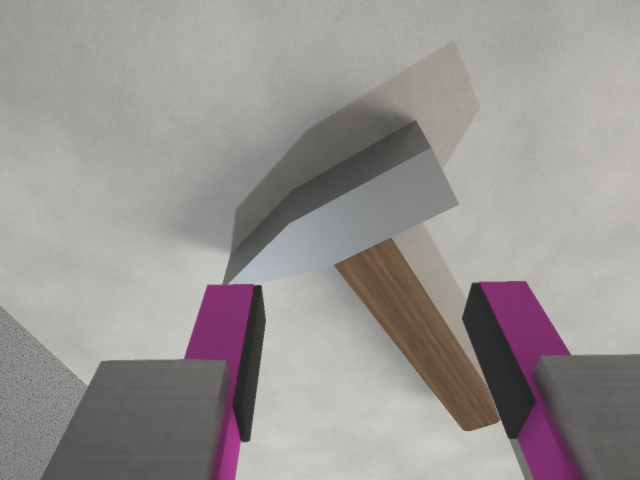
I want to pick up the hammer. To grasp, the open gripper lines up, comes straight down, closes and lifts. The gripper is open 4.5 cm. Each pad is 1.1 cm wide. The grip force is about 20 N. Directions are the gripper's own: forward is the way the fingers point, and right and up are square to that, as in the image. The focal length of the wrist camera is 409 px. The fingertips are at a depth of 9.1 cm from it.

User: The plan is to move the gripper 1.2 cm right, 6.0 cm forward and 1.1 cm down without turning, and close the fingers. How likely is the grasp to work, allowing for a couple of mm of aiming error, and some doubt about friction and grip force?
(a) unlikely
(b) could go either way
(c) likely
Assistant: a

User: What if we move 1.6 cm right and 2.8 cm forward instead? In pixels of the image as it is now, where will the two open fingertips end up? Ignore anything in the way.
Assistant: [330, 231] and [492, 229]

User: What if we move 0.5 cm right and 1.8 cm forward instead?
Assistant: [292, 253] and [466, 251]
